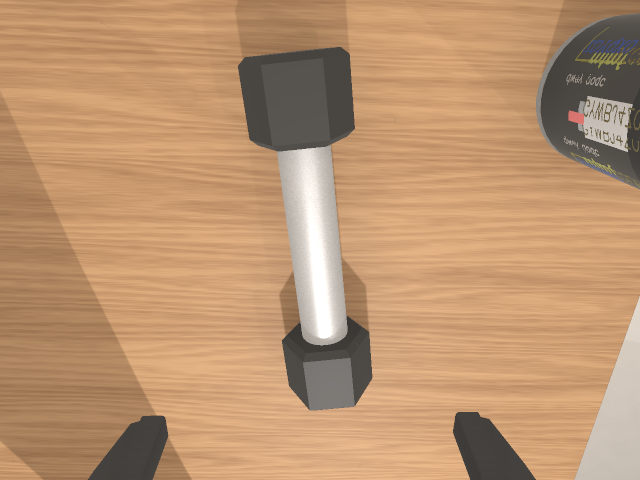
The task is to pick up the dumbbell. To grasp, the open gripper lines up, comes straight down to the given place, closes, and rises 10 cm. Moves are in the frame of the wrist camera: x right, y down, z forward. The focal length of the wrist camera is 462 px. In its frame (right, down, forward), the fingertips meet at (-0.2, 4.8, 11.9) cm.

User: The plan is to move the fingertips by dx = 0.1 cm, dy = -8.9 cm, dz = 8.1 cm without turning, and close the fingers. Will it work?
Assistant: No

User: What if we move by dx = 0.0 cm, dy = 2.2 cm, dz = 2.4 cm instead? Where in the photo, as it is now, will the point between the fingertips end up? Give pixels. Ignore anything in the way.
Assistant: (312, 463)

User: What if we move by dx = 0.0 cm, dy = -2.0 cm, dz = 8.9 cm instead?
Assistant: (315, 300)

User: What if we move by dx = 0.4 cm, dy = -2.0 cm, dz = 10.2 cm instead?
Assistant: (324, 298)

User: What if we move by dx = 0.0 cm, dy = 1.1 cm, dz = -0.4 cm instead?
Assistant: (311, 476)

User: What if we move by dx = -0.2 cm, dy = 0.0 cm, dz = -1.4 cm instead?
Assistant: (303, 448)

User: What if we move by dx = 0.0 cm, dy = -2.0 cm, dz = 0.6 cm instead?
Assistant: (311, 342)

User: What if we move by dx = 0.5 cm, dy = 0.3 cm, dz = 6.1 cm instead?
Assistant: (326, 369)
